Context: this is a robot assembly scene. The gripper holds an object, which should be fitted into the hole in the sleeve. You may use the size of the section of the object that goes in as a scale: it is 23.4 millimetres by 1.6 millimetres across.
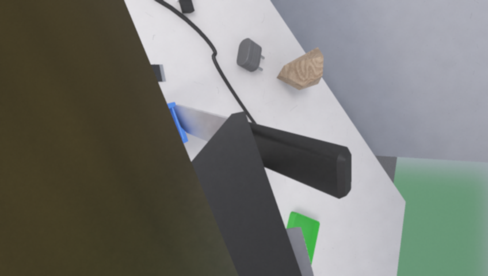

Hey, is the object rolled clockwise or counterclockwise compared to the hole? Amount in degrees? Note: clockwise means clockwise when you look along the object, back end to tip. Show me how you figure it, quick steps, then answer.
Across its tip, its midline runs from (173, 107) to (181, 126)
Matched to the hole, that would run from (174, 106) to (179, 127)
So it's rolled about 8° counterclockwise
=> Counterclockwise, 8 deg
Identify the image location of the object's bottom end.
(177, 117)
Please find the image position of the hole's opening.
(175, 124)
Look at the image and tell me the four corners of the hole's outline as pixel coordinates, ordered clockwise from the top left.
(168, 109), (172, 108), (182, 138), (179, 140)
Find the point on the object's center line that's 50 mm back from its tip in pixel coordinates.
(215, 130)
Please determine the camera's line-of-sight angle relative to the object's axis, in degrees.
29 deg
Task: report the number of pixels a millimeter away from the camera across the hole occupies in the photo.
1.2
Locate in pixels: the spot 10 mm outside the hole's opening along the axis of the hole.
(182, 123)
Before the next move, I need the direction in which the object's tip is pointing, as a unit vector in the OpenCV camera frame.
[-0.68, -0.21, 0.70]
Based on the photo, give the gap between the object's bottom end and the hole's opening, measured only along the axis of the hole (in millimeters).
4.2 mm
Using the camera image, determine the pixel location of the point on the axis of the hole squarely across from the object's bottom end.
(178, 124)
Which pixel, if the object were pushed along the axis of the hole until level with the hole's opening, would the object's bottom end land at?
(174, 117)
